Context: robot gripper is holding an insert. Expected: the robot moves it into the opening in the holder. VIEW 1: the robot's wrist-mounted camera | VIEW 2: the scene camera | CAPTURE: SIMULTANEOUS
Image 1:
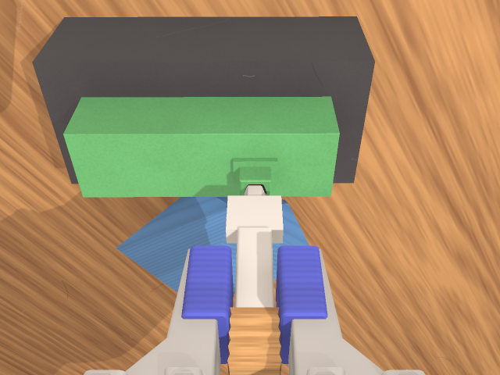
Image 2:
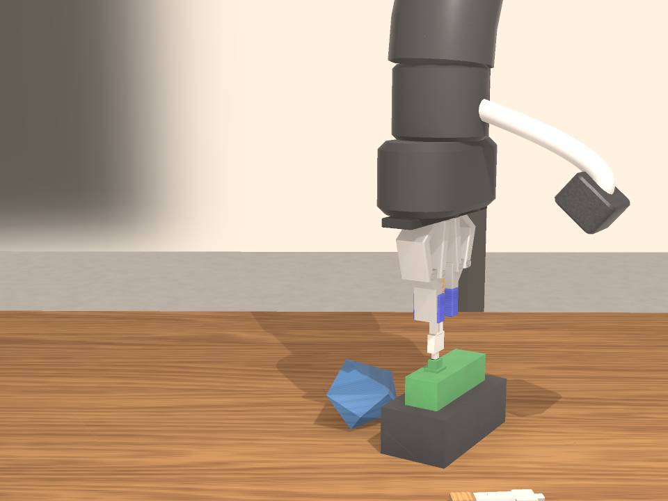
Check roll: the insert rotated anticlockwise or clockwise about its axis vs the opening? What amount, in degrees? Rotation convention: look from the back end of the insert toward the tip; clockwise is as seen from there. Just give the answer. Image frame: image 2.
0.0°

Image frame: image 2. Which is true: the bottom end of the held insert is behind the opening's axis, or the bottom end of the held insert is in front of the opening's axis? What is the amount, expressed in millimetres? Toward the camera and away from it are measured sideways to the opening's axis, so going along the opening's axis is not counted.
behind, 0.2 mm
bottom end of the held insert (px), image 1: (254, 189)
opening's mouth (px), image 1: (255, 189)
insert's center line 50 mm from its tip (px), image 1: (254, 344)
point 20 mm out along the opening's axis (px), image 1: (255, 240)
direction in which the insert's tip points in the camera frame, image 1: [0.00, -0.66, 0.76]
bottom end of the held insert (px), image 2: (435, 358)
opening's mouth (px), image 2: (435, 358)
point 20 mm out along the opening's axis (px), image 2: (435, 330)
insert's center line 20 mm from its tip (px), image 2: (436, 330)
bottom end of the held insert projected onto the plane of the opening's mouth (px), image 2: (435, 358)
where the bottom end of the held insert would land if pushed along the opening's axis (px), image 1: (254, 189)
